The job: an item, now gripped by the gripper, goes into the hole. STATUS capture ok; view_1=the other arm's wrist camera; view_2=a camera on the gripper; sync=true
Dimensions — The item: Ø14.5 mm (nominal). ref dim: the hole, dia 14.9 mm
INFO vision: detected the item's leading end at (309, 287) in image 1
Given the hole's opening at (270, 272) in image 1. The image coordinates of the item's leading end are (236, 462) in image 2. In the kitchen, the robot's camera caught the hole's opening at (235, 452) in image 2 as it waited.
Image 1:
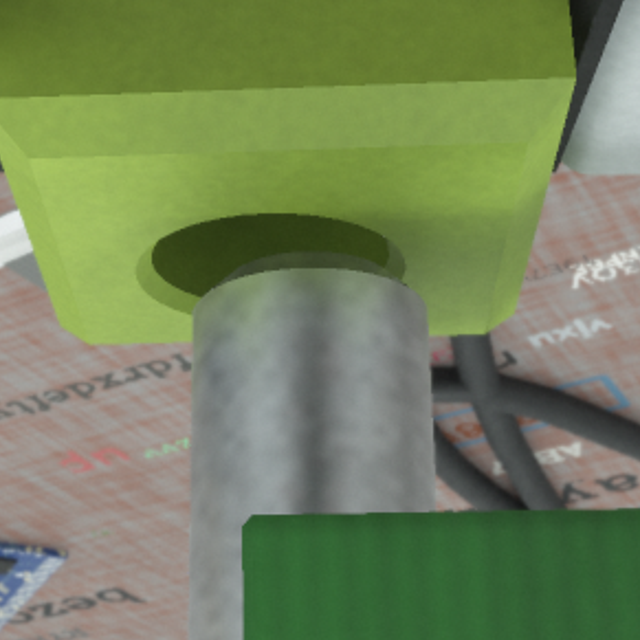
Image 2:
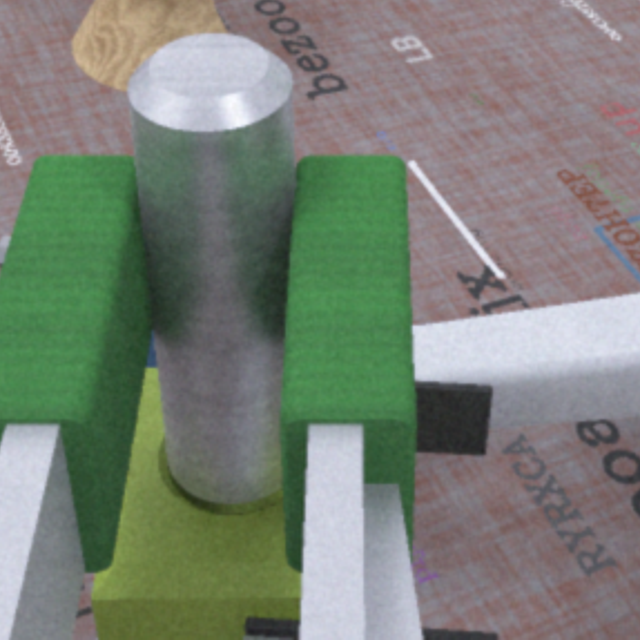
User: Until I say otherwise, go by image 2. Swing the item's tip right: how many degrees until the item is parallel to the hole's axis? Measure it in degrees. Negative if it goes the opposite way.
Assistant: 0
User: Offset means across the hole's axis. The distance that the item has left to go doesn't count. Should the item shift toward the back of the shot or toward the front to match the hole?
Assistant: Toward the back
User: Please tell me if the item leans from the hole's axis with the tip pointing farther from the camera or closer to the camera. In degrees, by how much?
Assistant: closer, 1°
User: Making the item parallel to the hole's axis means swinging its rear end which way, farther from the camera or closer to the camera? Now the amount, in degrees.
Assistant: closer, 1°
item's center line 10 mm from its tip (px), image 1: (311, 440)
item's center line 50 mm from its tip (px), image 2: (209, 70)
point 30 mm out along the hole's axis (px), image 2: (219, 242)
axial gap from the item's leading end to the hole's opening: 1 mm
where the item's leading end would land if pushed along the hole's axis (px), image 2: (237, 470)
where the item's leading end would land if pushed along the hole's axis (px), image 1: (308, 269)
